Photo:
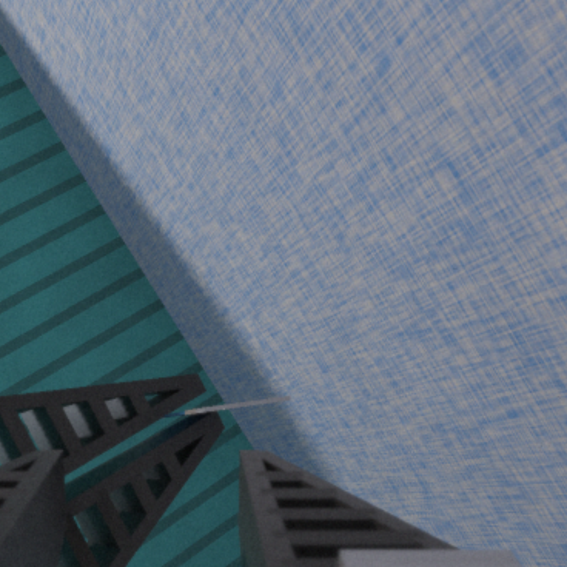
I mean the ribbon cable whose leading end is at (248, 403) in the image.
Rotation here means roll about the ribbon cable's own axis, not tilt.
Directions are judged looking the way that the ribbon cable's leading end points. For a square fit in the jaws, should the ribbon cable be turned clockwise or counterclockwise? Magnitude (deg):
clockwise, 20.3°

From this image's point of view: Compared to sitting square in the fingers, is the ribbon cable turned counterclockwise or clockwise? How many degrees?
clockwise, 20.3°

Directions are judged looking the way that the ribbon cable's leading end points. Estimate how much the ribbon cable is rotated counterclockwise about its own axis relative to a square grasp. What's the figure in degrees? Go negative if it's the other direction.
20.3

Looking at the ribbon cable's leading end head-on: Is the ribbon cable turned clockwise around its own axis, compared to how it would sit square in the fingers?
yes
